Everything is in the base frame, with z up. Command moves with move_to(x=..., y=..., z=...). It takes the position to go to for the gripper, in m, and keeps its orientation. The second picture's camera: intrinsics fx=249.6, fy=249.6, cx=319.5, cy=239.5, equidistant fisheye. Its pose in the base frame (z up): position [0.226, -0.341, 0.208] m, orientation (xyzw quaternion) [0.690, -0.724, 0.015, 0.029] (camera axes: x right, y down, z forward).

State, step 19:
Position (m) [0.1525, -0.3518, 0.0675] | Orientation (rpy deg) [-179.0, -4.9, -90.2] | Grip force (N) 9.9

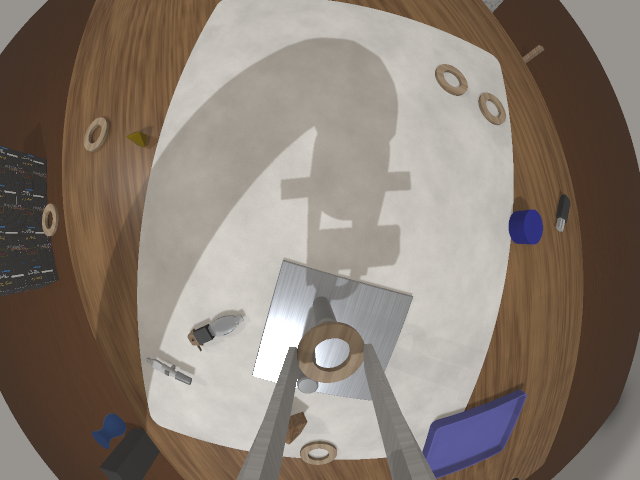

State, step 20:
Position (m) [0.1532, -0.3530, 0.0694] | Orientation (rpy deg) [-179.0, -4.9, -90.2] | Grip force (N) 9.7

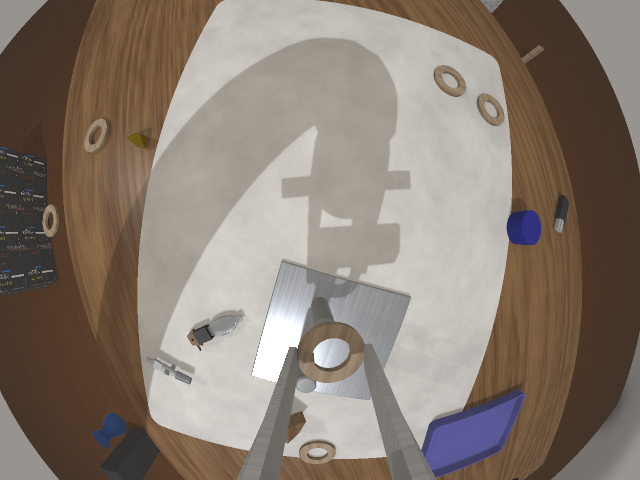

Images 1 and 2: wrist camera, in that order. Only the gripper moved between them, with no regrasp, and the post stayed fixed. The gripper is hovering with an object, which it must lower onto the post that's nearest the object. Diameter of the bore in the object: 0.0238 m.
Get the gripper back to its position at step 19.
move_to(x=0.1525, y=-0.3518, z=0.0675)
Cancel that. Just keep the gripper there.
move_to(x=0.1532, y=-0.3530, z=0.0694)
